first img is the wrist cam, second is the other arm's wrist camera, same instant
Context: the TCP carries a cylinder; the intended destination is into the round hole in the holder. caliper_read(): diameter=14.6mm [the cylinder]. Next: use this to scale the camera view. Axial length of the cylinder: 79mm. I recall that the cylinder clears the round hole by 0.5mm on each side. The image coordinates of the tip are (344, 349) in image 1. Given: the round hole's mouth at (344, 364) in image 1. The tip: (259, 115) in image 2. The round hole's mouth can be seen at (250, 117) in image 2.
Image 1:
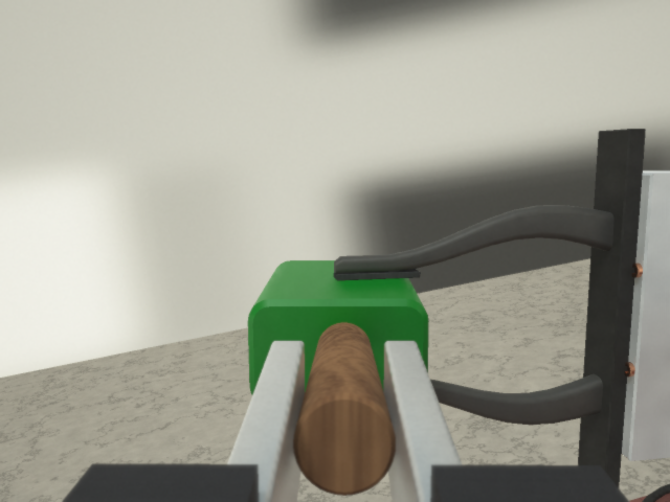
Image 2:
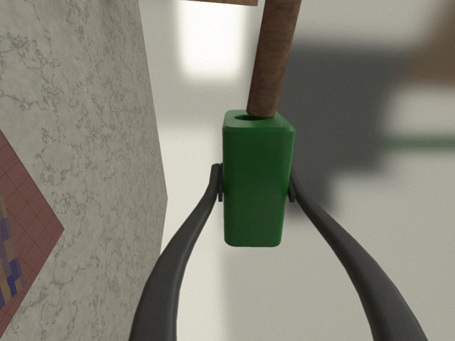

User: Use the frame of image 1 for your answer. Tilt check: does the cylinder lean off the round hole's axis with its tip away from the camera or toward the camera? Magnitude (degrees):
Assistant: Away, 8 deg
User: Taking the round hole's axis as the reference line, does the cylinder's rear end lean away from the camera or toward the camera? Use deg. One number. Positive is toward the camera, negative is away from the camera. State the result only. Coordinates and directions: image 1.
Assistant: +8
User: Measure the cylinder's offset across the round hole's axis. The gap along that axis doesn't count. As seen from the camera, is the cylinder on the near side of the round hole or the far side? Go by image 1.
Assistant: near
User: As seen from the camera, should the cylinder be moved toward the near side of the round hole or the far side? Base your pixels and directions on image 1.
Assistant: far
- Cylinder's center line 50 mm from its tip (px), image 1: (344, 394)
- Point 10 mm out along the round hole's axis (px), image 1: (344, 377)
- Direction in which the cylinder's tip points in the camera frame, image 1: [0.01, -0.01, 1.00]
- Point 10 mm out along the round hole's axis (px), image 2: (251, 96)
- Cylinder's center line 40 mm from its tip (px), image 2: (279, 19)
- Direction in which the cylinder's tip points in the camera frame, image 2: [-0.14, 0.90, 0.42]
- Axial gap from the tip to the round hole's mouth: 1.1 mm
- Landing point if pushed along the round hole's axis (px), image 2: (259, 117)
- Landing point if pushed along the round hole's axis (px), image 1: (344, 347)
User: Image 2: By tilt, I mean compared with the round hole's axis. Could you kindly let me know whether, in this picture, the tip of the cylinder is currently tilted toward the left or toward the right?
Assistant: The tip is tilted toward the left.
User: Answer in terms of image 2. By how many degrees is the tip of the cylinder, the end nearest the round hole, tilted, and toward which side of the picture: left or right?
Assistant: 8° to the left
